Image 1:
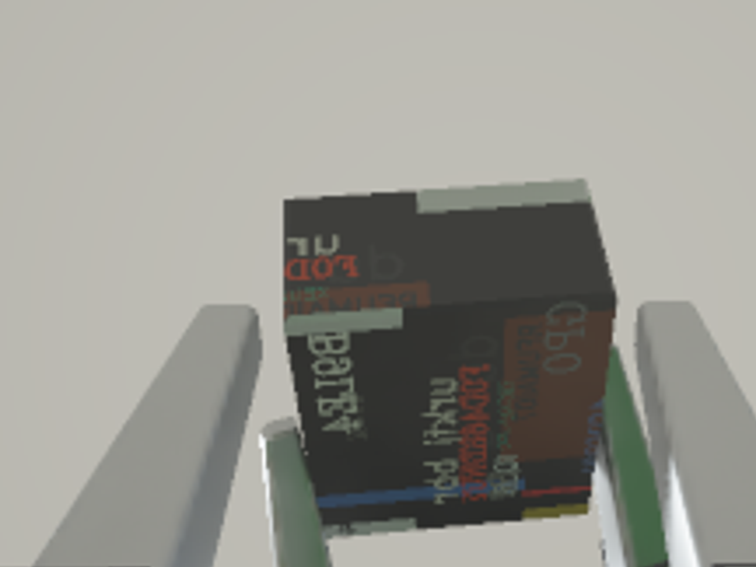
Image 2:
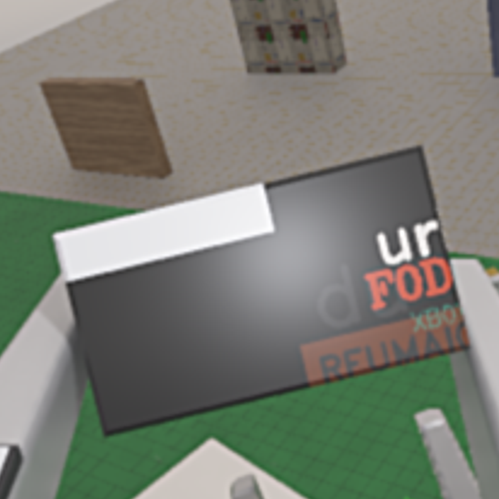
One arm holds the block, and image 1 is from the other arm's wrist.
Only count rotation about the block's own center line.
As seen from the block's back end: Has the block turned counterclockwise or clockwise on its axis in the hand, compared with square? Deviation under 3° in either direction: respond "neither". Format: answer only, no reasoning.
counterclockwise
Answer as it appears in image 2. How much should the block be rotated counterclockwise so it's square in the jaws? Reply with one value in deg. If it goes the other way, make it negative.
-13
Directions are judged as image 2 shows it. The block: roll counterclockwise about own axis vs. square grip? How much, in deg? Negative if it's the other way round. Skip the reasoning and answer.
13
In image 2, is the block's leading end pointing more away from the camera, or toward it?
away
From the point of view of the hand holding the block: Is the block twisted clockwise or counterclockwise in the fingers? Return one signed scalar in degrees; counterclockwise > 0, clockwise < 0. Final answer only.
13
